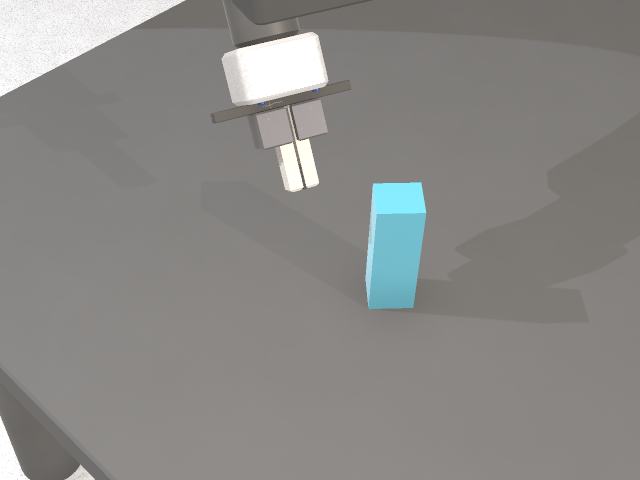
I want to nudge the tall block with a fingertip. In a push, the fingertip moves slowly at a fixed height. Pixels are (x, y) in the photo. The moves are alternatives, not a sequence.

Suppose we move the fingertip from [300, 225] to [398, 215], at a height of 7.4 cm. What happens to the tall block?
It starts to tip over.

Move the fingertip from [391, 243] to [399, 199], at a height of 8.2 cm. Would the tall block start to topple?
Yes.
